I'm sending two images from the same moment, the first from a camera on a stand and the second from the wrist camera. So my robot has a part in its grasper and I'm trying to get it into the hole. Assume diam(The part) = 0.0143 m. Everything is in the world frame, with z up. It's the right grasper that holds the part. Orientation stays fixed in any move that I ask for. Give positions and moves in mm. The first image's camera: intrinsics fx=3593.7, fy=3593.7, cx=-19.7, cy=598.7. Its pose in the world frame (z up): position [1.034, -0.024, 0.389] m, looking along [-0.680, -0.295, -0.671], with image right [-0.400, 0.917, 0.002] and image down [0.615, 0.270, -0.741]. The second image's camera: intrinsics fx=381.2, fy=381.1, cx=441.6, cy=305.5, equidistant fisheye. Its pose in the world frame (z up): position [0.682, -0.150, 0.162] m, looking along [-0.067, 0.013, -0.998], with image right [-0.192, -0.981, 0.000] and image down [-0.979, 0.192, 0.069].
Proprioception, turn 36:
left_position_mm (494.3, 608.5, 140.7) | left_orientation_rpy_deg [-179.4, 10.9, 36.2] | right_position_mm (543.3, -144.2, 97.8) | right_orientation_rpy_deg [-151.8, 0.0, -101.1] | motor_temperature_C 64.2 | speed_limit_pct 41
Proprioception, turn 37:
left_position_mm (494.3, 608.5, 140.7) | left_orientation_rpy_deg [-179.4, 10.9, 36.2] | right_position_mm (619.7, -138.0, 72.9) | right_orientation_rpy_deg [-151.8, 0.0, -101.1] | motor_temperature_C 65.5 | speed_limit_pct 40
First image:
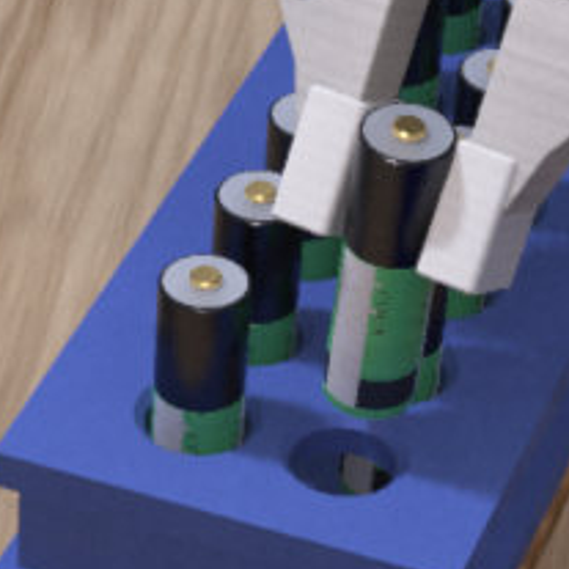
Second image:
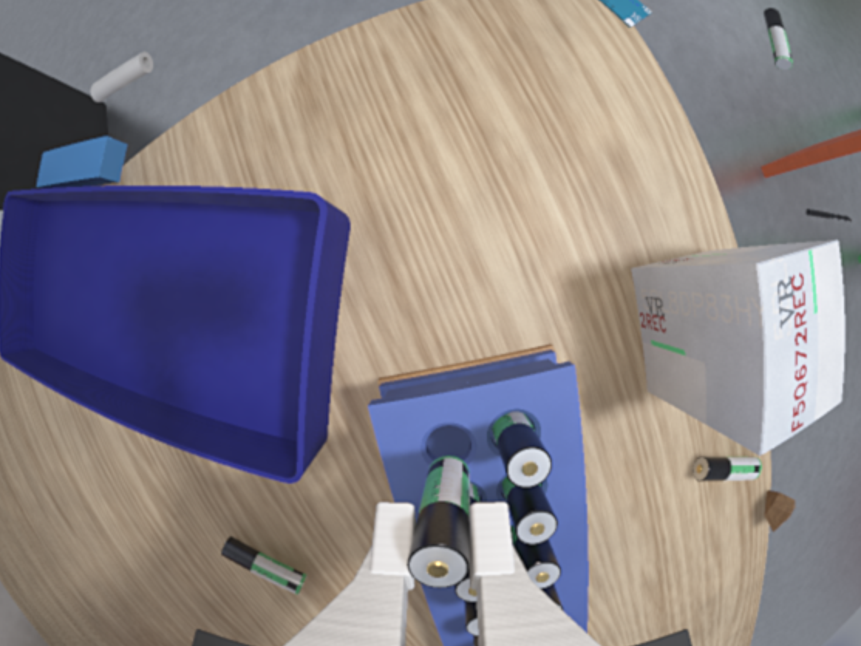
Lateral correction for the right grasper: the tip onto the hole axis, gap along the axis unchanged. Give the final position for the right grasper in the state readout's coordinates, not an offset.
(625.6, -139.2, 72.9)
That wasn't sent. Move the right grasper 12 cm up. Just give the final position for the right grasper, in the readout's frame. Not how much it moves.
(619.7, -138.0, 192.9)
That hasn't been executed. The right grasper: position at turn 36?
(543.3, -144.2, 97.8)
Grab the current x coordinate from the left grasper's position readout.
494.3
